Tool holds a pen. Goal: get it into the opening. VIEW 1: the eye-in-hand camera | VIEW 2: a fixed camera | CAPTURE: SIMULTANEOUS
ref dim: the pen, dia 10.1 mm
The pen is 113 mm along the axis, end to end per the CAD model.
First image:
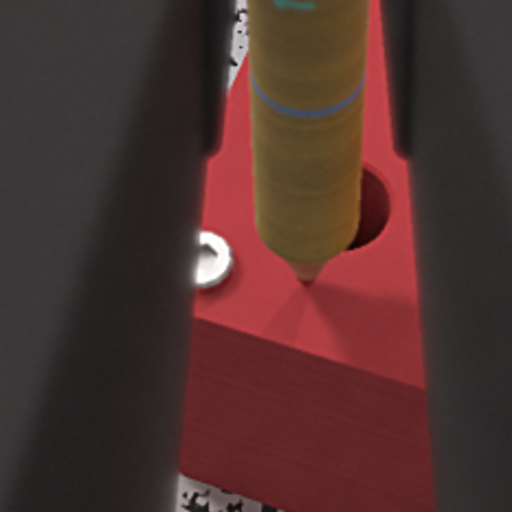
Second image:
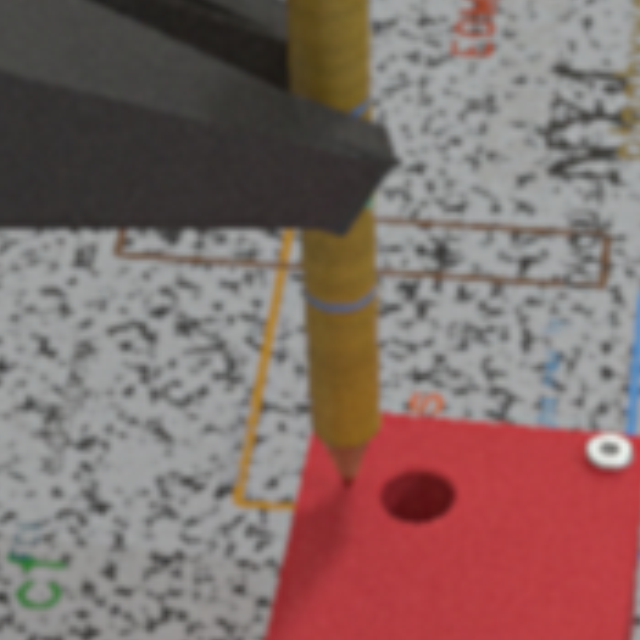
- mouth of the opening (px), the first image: (340, 204)
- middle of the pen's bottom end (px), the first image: (306, 282)
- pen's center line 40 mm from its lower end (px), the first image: (307, 64)
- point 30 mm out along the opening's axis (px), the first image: (327, 36)
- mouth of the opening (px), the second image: (416, 494)
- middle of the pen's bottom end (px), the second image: (348, 486)
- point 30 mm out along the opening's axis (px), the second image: (416, 335)
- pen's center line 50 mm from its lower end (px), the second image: (337, 225)
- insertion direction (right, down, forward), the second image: [0.01, 0.62, 0.79]
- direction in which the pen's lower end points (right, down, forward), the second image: [0.02, 0.57, 0.82]
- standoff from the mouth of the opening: 0.2 mm
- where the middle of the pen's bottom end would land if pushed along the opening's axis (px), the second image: (348, 487)
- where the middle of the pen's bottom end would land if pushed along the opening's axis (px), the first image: (306, 283)
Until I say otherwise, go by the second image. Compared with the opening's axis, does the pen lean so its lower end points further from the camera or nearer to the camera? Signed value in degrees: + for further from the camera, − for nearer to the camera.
3
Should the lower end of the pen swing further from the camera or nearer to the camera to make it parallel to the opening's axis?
nearer
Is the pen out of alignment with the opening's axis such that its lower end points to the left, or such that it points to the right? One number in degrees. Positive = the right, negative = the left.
1
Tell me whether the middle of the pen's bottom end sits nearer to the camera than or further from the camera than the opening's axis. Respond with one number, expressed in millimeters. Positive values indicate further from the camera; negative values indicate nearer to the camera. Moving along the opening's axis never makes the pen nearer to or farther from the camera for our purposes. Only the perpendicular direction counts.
1.7
